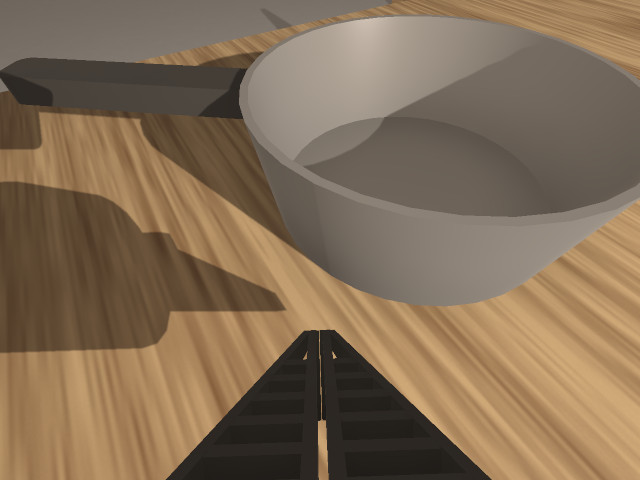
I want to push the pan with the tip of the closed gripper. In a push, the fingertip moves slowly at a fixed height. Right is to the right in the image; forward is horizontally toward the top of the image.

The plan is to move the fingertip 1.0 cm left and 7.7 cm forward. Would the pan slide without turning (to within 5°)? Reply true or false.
false

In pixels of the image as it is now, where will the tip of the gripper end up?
(298, 192)

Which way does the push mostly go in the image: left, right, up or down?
up

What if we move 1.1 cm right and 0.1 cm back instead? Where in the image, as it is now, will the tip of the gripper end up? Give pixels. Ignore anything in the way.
(349, 339)
